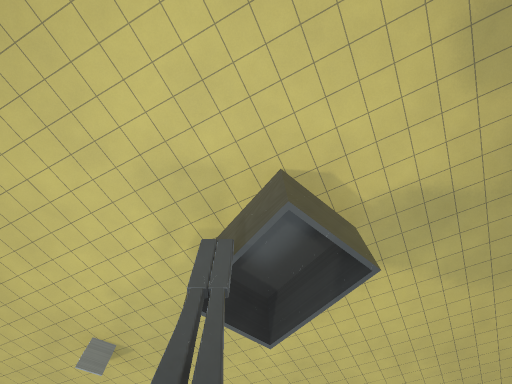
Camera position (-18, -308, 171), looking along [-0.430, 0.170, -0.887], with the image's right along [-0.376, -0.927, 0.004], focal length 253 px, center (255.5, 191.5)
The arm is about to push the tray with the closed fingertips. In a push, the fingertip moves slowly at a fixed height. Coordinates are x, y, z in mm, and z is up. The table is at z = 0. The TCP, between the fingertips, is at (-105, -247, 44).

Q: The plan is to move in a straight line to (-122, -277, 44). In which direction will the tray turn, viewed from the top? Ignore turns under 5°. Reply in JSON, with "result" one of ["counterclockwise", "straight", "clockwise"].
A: {"result": "clockwise"}

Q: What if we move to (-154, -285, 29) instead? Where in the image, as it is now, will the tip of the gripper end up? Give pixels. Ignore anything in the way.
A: (295, 264)

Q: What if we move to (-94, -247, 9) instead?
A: (217, 202)

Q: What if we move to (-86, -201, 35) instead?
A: (144, 235)

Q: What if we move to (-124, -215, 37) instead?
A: (189, 271)

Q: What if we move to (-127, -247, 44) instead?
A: (232, 268)

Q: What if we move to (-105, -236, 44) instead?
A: (201, 249)

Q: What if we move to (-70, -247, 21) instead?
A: (199, 182)
